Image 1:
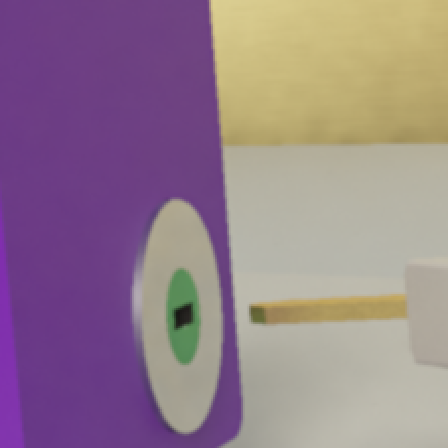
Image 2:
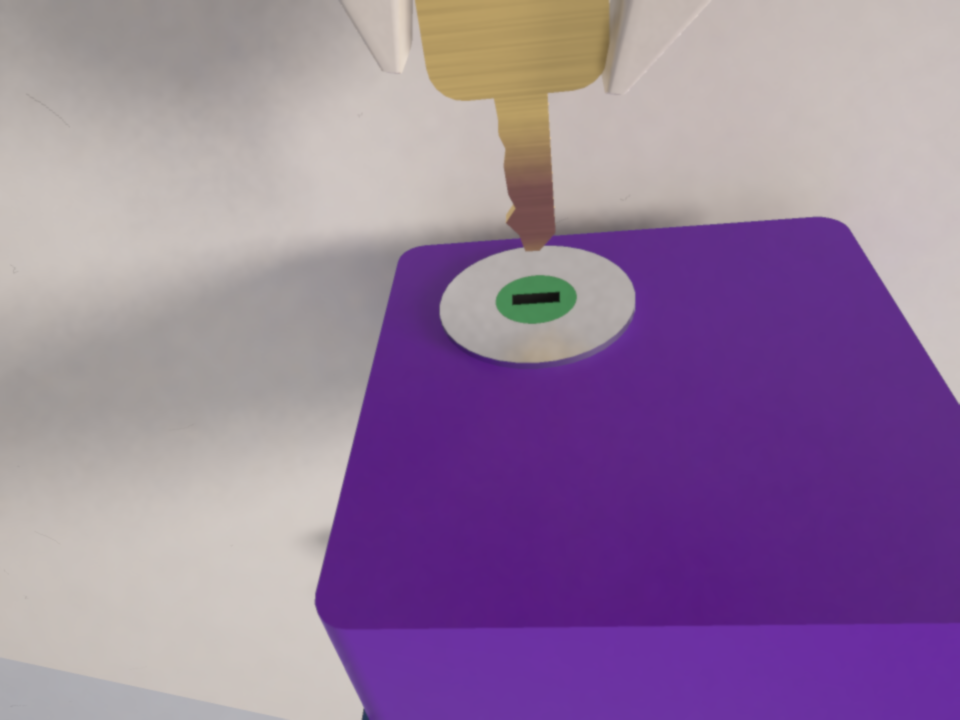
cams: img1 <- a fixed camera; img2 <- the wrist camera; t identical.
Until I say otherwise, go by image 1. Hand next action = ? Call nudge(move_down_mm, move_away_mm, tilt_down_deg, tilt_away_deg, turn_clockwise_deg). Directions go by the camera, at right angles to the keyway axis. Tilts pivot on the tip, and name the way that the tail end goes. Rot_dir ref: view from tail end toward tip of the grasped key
nudge(0.1, 0.2, 0, 0, 0)
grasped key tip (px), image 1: [252, 313]
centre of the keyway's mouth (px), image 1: [183, 316]
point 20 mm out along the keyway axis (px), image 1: [323, 310]
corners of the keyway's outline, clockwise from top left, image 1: [172, 309], [191, 301], [193, 322], [174, 331]
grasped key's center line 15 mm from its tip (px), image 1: [359, 308]
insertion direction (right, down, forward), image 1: [-0.94, 0.02, 0.34]
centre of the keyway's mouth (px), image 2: [535, 298]
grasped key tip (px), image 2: [532, 246]
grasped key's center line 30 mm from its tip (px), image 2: [516, 47]
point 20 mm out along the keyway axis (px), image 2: [526, 187]
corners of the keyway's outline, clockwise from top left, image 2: [512, 294], [559, 291], [560, 302], [511, 305]
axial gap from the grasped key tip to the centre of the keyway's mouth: 10 mm
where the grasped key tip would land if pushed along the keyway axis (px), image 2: [537, 298]
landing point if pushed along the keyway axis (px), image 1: [182, 315]
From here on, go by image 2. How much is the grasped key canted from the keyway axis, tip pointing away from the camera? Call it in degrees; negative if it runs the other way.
0
